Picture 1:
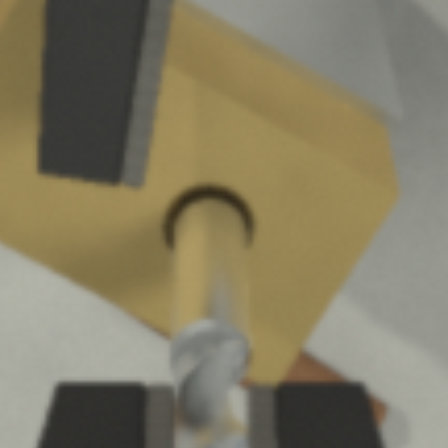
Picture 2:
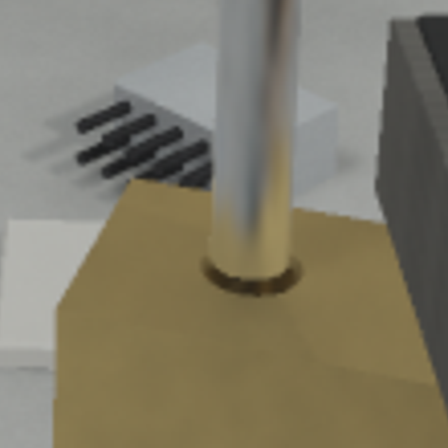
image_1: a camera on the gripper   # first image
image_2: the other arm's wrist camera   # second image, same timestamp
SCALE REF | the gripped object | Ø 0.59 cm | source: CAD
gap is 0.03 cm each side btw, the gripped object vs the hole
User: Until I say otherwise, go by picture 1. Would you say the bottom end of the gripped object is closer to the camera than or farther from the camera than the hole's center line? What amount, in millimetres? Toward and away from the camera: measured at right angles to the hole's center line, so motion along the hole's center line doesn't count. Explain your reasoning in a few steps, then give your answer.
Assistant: Picture 1: leading end at [210, 230], hole at [208, 227]
Picture 2: leading end at [249, 264], hole at [251, 268]
Let g be the gap along the axis, d the offset away from picture 1's camera, and s the offset to the right in picture 1
s ≈ 0.1 mm
In picture 1 it looks 0.3 mm out along the axis: 0.35 g + 0.94 d = 0.3
In picture 2 it looks 0.3 mm out along the axis: 0.85 g + 0.5 d - 0.16 s = 0.3
Solving: g = 0.2 mm, d = 0.2 mm
=> Farther, 0.2 mm
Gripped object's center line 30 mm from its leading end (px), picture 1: [209, 379]
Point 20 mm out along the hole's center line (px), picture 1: [208, 320]
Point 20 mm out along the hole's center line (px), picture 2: [261, 28]
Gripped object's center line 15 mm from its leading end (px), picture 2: [256, 86]
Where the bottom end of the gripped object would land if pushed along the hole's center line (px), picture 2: [249, 266]
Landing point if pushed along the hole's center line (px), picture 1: [210, 230]
